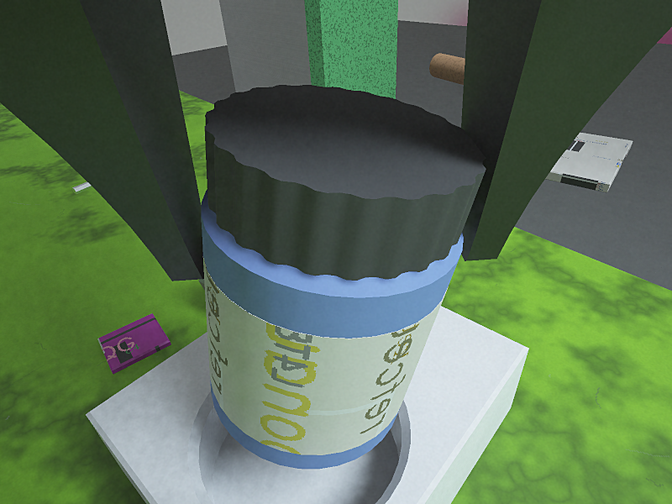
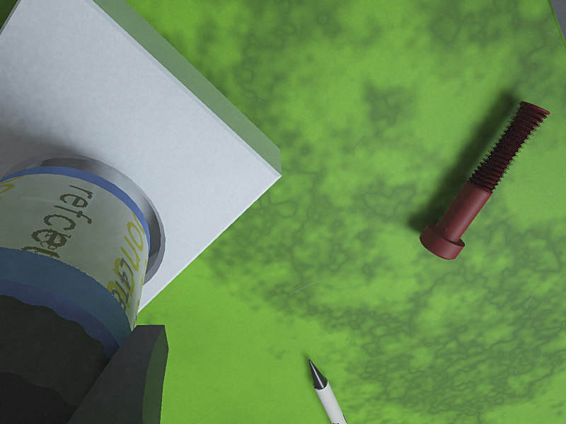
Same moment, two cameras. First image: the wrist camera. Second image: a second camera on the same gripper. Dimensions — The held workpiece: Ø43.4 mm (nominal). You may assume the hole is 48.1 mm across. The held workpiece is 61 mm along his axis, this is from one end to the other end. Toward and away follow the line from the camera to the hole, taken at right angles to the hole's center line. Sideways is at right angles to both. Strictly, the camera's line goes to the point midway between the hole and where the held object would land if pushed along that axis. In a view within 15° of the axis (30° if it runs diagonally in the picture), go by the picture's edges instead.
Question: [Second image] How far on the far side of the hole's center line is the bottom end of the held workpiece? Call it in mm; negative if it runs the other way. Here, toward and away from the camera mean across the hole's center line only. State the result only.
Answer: -5.3
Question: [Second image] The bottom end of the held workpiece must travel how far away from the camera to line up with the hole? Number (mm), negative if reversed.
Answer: 5.3
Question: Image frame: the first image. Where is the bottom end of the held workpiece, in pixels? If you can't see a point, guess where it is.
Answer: (307, 379)
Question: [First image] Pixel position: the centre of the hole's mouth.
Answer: (300, 424)
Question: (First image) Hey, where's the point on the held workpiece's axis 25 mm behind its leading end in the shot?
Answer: (320, 302)
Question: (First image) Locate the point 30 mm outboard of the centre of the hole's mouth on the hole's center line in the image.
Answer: (284, 336)
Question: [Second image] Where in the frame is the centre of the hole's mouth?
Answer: (81, 233)
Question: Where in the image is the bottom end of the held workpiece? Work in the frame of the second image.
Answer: (69, 235)
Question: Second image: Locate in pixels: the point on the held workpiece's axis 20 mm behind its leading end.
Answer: (44, 279)
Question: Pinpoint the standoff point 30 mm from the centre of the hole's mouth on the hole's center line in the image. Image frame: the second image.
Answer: (20, 295)
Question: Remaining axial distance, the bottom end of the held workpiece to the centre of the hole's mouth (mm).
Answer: 10.0 mm
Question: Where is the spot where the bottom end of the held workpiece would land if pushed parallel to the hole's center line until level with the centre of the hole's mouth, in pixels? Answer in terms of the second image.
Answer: (86, 219)
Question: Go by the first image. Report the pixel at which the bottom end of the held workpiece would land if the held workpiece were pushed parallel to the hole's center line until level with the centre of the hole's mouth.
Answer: (311, 405)
